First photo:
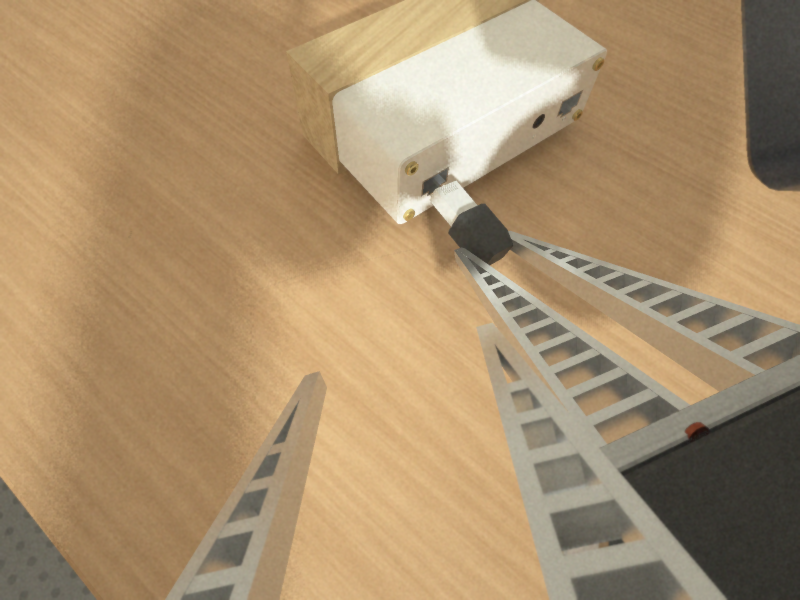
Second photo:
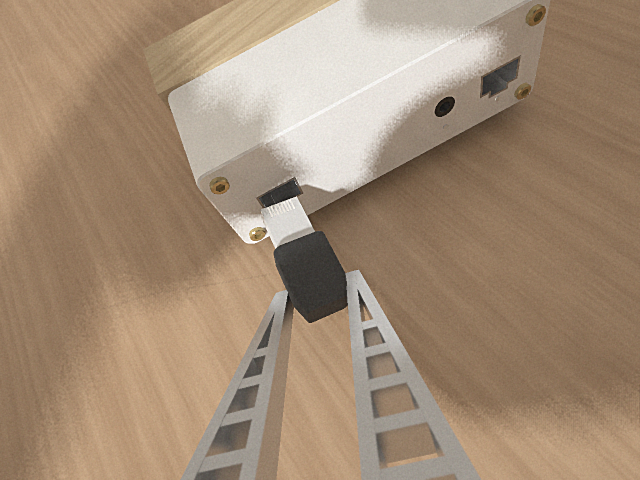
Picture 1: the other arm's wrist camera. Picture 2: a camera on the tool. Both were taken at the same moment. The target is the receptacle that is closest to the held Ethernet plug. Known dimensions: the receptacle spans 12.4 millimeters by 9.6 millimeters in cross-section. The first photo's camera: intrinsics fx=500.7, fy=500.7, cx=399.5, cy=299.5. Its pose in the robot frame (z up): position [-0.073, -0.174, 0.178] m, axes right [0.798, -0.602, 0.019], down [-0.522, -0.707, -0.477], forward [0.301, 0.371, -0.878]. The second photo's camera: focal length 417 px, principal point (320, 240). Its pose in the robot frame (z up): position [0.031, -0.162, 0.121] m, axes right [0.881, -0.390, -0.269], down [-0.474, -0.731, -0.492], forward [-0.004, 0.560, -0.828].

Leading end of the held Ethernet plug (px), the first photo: (442, 189)
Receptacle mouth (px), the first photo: (435, 181)
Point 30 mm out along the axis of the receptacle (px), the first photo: (483, 229)
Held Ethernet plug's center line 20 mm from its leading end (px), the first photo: (473, 227)
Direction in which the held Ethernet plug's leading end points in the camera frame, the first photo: [-0.58, -0.77, 0.24]
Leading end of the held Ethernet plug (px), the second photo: (279, 208)
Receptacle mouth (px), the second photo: (280, 195)
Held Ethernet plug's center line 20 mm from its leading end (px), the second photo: (305, 262)
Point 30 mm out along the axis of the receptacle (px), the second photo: (316, 267)
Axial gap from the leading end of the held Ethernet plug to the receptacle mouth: 7 mm
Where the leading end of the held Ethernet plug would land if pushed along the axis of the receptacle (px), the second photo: (272, 193)
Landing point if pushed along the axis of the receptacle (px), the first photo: (431, 179)
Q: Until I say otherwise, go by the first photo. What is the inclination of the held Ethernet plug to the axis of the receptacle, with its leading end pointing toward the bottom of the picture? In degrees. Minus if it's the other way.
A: -5
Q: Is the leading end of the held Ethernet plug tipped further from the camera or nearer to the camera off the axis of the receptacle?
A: Nearer
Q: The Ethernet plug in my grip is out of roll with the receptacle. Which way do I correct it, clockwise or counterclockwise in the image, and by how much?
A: Counterclockwise, by 14°.
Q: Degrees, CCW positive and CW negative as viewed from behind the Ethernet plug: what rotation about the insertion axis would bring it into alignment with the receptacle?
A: 14°
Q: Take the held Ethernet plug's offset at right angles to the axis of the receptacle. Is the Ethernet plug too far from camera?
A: No
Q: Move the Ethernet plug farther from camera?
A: Yes
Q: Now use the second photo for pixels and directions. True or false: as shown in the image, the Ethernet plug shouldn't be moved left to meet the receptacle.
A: True
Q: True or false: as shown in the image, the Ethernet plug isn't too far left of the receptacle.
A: False
